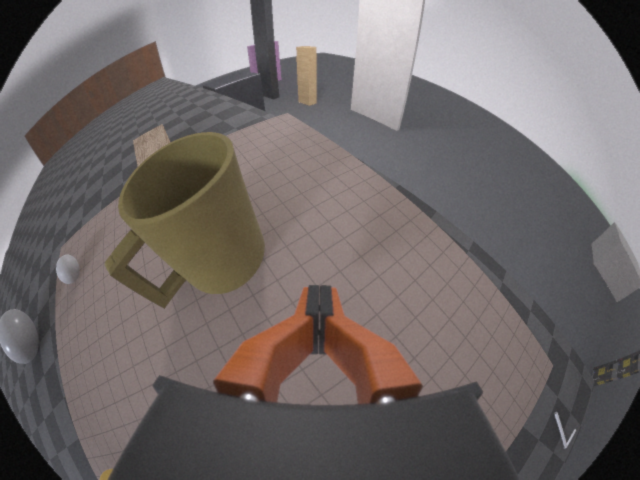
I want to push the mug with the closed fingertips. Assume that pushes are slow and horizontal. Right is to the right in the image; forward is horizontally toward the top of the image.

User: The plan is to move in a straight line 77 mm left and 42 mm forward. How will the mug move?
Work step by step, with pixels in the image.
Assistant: The push goes from (319, 304) to (207, 238).
In the image, it goes mostly left.
The center of mass is at (197, 230).
The push's line passes through the center of mass.
Pushing left, through the center of mass, slides it with almost no turn.
Answer: It slides along with almost no turn.
